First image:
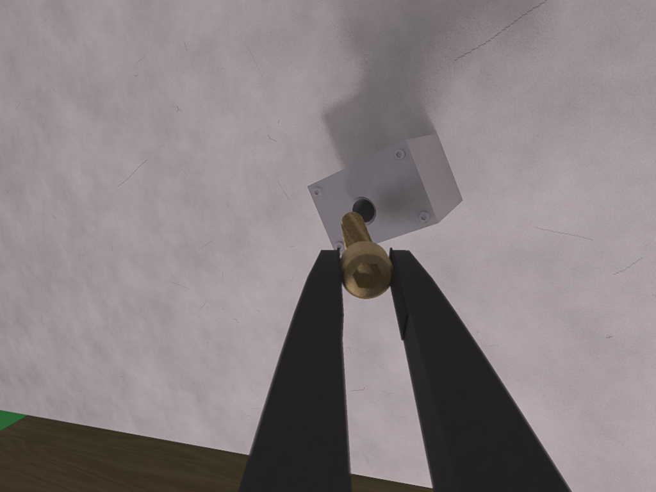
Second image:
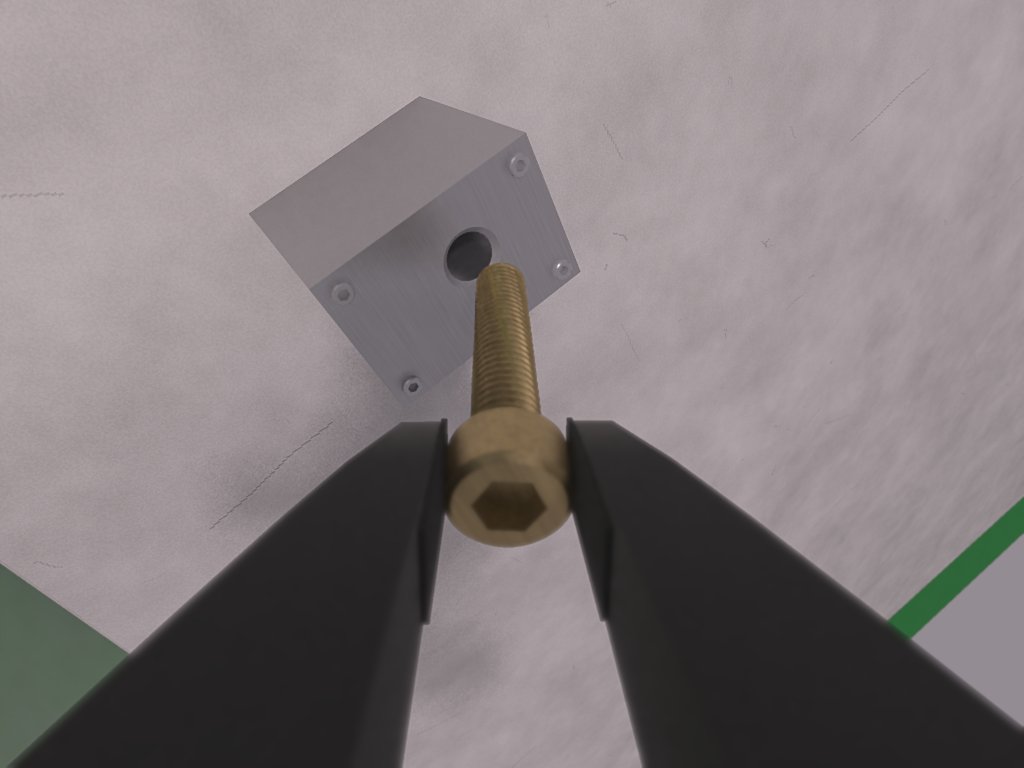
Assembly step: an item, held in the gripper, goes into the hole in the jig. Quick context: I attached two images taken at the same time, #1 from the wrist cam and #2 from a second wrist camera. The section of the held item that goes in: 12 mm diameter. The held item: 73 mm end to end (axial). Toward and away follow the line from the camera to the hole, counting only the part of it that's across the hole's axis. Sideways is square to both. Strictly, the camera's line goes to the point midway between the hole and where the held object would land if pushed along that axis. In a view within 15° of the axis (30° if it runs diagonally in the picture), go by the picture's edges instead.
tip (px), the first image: [352, 222]
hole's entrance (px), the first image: [362, 211]
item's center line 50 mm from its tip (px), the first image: [361, 254]
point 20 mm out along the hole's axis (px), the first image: [346, 219]
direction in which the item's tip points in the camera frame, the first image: [-0.02, -0.31, 0.95]
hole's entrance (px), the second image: [472, 258]
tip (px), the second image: [500, 284]
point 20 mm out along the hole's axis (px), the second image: [512, 286]
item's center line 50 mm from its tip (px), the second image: [505, 409]
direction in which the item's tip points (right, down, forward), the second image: [-0.03, -0.55, 0.83]
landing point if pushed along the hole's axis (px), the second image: [461, 257]
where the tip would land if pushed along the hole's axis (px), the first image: [367, 214]
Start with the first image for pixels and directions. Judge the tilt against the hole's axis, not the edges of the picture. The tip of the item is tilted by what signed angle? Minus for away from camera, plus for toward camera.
-26°
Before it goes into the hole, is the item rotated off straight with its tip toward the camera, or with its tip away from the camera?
It's rotated with its tip away from the camera.
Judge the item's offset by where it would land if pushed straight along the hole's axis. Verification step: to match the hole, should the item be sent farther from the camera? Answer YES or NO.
YES
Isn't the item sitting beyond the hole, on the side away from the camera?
No
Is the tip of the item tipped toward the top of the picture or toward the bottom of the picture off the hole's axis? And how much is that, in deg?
up, 15°
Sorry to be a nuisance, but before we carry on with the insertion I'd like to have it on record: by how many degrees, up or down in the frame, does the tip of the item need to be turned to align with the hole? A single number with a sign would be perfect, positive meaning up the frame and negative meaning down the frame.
-15°
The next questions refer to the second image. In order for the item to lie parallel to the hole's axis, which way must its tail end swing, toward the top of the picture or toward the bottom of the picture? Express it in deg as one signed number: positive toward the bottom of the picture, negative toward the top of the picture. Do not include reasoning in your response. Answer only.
-19
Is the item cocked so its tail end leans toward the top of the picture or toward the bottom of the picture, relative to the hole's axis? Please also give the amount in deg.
down, 19°
